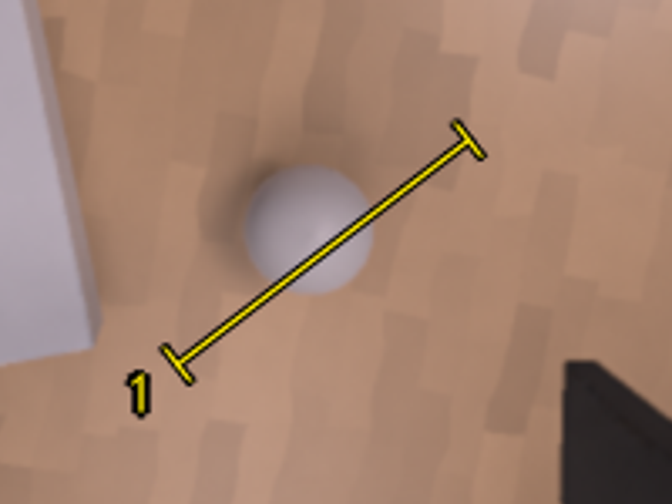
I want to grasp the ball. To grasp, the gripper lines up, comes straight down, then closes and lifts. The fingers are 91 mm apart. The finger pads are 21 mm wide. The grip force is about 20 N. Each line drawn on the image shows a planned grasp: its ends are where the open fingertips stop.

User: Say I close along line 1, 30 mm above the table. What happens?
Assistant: It slips out of the fingers as they lift.
